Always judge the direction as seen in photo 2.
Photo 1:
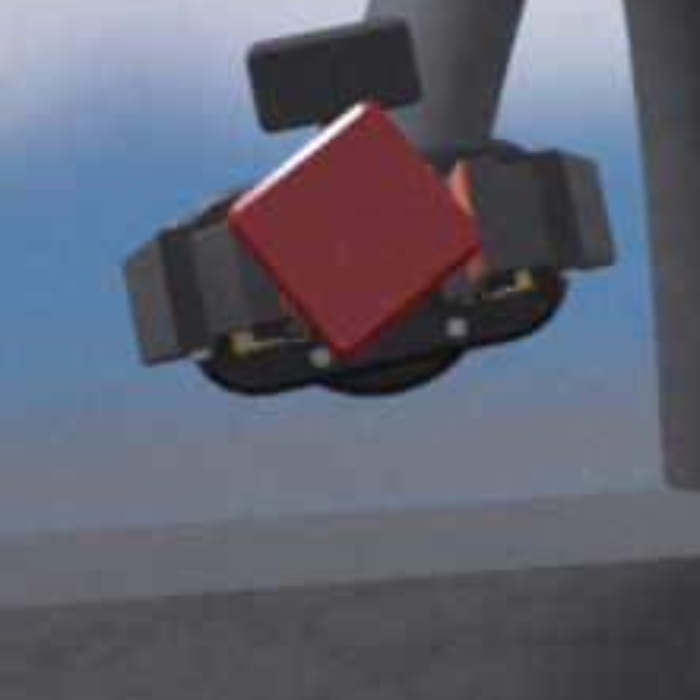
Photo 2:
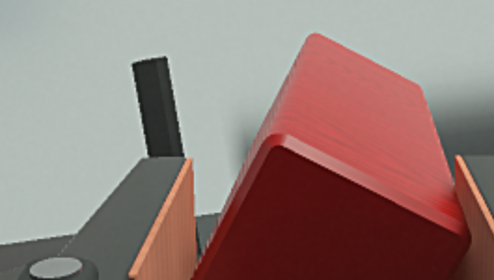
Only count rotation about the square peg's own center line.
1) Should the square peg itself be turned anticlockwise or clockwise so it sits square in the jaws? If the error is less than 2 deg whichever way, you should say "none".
anticlockwise
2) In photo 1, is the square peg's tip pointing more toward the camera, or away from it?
toward
